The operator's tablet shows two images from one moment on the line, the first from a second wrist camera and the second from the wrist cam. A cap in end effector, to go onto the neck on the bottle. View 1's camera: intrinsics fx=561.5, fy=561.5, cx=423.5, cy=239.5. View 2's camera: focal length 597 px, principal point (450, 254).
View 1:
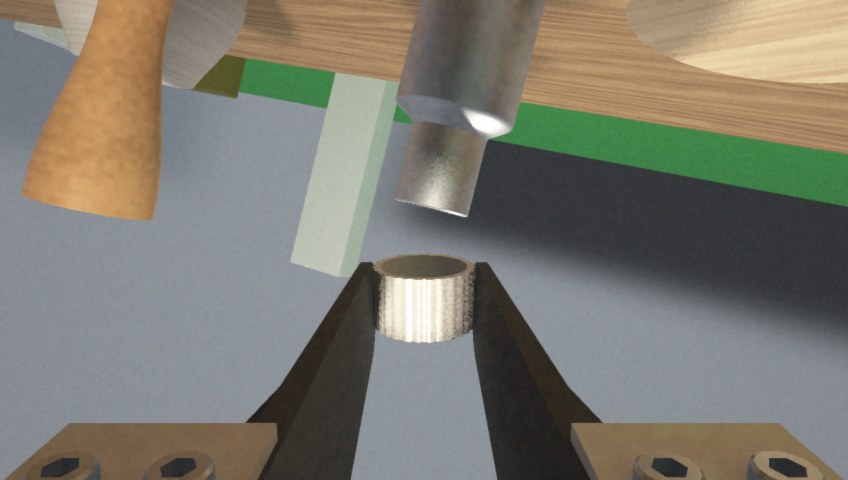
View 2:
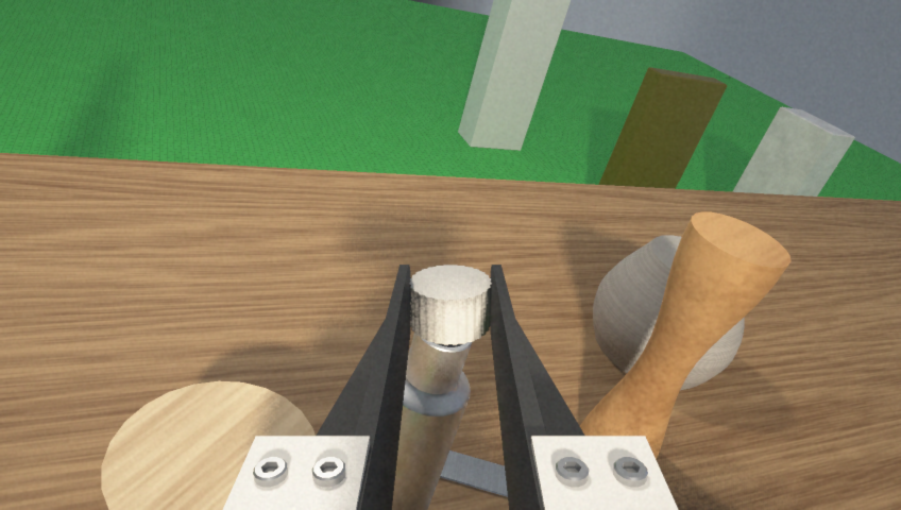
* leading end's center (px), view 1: (423, 265)
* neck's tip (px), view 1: (430, 208)
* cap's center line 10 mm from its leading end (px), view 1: (423, 307)
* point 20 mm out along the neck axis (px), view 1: (411, 285)
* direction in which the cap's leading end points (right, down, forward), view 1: [0.00, -0.98, -0.21]
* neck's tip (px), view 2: (445, 330)
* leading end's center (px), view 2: (450, 323)
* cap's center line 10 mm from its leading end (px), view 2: (450, 293)
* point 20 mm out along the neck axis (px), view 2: (460, 281)
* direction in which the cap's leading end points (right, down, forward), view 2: [0.00, 0.92, 0.39]
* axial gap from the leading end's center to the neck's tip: 13.2 mm
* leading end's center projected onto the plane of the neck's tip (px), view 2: (440, 356)
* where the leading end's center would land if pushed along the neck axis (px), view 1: (438, 209)
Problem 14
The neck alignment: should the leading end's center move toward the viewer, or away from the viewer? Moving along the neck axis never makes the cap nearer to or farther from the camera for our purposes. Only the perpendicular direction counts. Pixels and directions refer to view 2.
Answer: away
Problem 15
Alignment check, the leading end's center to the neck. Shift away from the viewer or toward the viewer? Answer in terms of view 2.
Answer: away
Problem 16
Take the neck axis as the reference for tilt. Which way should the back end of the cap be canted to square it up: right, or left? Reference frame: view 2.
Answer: It should be canted right.
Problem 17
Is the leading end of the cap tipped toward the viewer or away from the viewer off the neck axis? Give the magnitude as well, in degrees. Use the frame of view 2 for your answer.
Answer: 7° toward
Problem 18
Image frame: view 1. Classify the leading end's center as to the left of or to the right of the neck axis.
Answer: right
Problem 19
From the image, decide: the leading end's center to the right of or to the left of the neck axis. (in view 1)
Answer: right
